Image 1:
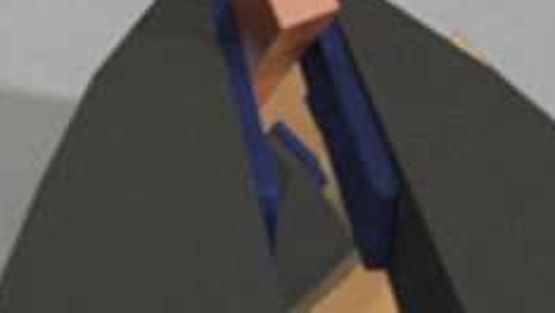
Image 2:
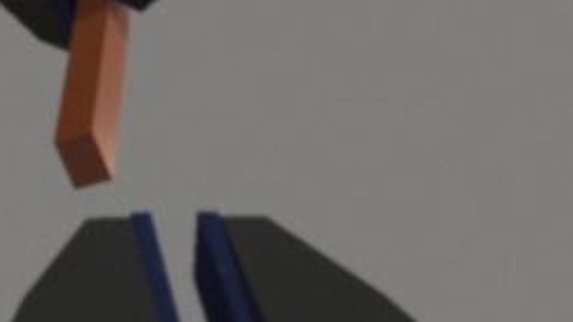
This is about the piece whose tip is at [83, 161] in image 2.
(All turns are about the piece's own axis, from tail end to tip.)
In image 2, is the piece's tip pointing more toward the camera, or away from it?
toward
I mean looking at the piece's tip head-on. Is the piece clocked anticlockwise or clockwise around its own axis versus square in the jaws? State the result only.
clockwise
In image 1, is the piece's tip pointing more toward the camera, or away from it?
away
